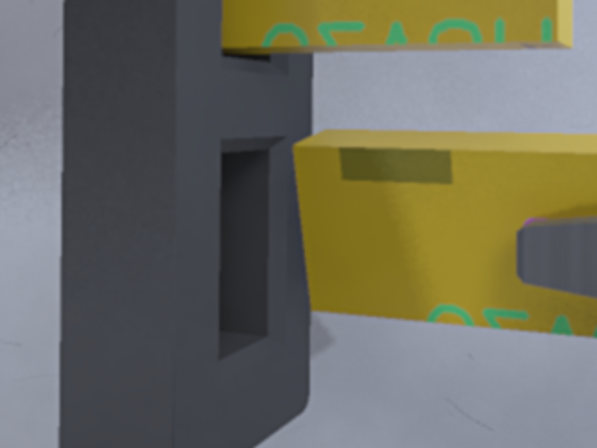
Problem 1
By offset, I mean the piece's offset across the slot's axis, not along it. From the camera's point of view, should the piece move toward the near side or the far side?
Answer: Toward the near side.
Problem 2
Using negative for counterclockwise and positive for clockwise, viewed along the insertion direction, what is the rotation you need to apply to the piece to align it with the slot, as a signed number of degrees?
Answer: +13°
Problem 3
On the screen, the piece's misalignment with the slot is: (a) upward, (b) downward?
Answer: (a) upward
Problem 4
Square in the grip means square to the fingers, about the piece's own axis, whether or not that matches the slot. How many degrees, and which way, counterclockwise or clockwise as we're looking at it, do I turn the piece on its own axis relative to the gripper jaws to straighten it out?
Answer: 11 degrees clockwise
